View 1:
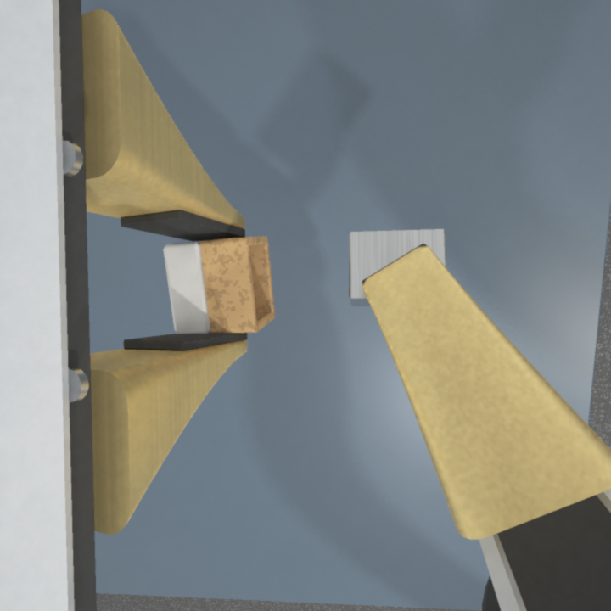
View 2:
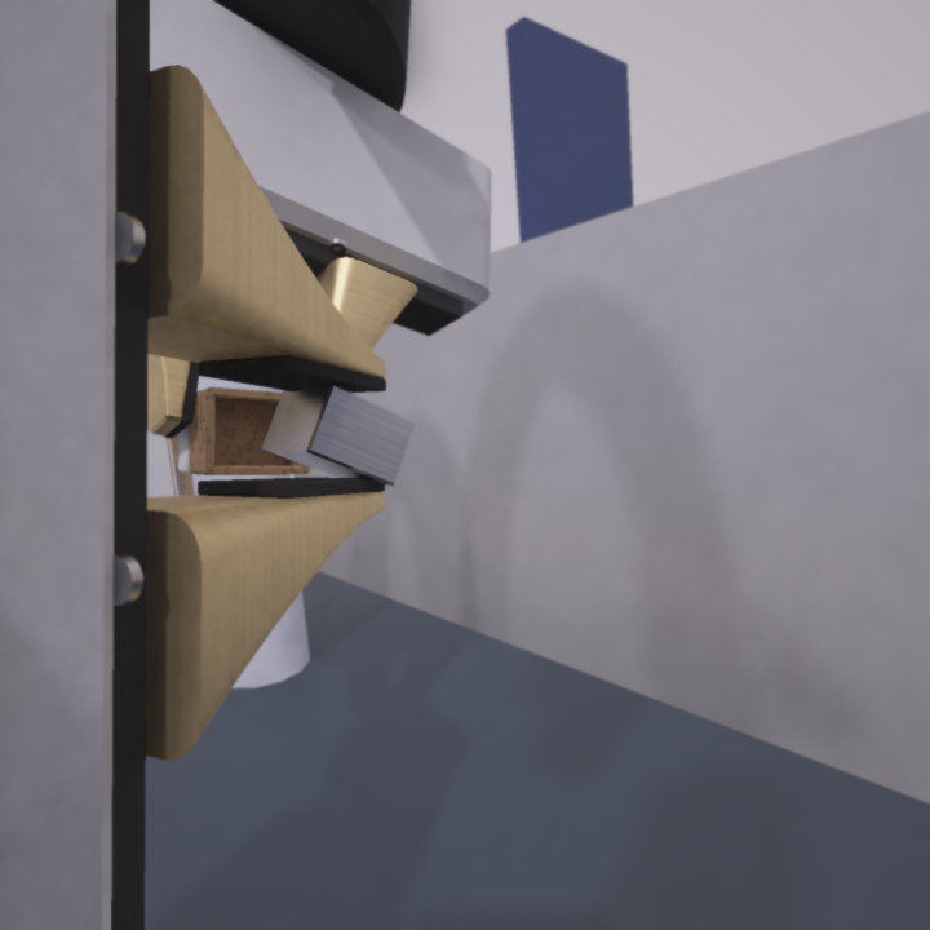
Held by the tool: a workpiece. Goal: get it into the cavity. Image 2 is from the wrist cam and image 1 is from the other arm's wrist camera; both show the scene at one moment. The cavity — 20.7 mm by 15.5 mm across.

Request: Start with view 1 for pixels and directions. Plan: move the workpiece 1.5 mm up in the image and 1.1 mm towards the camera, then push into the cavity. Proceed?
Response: Not yet. That move goes the wrong way. Tilt the workpiece's rear end 2.8 degrees up in the image and 2.3 degrees towards the camera, pivoting on its leading end. Turn it 19.5 degrees counterclockwise, as seen from its rear end. Shift the workpiece 1.5 mm down in the image and 1.1 mm towards the camera. Then guide it straight in.

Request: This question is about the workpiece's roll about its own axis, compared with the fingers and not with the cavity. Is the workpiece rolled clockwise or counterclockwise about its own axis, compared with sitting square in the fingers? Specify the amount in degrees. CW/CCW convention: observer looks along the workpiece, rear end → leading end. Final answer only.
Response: 19.6 degrees clockwise

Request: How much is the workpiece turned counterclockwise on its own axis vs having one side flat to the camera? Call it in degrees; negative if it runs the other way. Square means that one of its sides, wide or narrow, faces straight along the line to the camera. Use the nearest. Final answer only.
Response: -14.2
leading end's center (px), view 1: (350,270)
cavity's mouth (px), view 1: (262,281)
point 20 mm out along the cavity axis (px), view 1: (332,277)
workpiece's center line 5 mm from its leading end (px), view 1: (368,270)
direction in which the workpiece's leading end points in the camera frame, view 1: [-0.99, 0.00, 0.15]
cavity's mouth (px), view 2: (260,433)
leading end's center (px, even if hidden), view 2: (311,435)
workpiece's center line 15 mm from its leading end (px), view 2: (342,435)
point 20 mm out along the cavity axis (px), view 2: (295,430)
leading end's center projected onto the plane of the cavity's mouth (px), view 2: (266,438)
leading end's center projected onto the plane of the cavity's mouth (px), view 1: (262,276)

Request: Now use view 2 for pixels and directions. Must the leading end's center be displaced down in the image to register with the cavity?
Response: no
